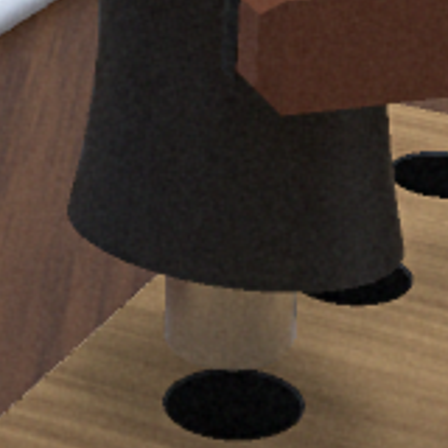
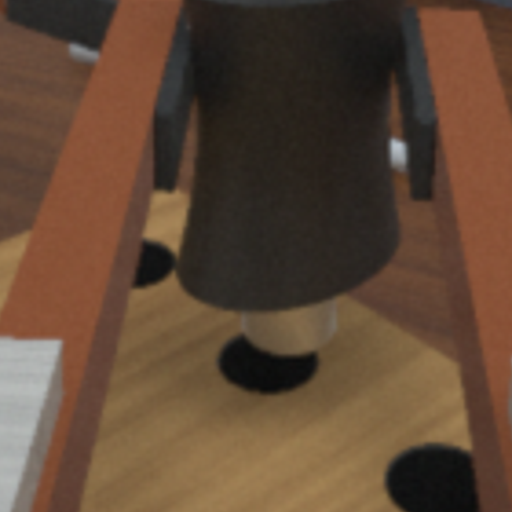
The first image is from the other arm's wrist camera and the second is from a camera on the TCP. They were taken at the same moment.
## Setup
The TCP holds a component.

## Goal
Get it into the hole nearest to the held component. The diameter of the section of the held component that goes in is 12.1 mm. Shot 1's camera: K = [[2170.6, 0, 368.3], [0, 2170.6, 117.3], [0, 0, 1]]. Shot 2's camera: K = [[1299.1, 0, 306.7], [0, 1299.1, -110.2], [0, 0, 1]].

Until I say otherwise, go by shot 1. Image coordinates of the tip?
(229, 339)

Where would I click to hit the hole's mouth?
(234, 403)

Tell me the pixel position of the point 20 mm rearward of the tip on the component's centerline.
(238, 141)

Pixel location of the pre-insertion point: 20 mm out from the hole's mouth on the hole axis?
(243, 208)

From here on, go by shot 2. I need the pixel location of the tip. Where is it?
(288, 325)

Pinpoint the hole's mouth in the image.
(268, 360)

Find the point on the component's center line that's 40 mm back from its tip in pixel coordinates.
(298, 34)

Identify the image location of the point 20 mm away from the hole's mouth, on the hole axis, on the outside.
(272, 222)

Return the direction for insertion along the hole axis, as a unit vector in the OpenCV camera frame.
[-0.03, 0.95, 0.30]

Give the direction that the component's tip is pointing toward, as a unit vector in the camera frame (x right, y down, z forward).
[-0.03, 0.95, 0.30]

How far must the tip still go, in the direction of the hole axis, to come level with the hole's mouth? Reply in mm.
5 mm

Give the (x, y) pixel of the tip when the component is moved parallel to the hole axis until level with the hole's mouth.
(287, 361)

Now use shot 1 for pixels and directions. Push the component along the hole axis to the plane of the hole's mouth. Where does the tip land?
(226, 390)

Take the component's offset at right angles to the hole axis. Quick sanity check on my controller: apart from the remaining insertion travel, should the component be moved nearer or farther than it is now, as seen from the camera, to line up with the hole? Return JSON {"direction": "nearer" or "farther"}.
{"direction": "nearer"}

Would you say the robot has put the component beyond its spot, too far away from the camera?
Yes

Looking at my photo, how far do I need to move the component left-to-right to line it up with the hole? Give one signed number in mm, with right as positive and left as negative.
+1 mm

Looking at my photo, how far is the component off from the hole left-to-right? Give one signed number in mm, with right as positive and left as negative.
-1 mm

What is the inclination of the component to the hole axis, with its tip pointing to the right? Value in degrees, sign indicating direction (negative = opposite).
0

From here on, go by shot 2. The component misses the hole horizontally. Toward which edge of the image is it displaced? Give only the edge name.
right

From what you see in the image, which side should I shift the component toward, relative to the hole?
The left
